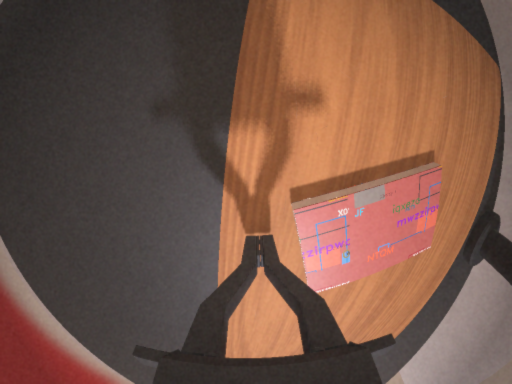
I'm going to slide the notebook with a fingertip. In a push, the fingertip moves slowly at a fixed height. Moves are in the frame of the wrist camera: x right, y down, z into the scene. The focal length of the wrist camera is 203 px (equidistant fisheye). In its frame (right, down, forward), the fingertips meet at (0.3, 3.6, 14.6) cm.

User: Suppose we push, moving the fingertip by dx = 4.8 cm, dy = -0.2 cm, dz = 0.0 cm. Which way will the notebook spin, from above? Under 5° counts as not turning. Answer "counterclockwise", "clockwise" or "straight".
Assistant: straight

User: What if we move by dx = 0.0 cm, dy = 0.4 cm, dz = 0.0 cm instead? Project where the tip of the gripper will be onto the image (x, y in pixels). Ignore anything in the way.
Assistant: (259, 247)

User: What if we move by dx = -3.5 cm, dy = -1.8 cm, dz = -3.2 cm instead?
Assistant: (199, 222)

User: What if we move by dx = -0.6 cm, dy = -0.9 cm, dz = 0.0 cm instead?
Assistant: (251, 229)
